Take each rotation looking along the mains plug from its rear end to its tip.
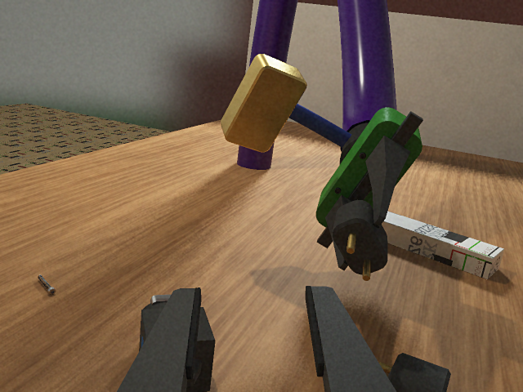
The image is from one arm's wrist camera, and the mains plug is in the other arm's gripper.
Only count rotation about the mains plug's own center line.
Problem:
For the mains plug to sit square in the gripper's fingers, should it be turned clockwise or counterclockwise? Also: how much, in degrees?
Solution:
30 degrees clockwise
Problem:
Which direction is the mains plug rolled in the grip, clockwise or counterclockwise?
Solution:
counterclockwise
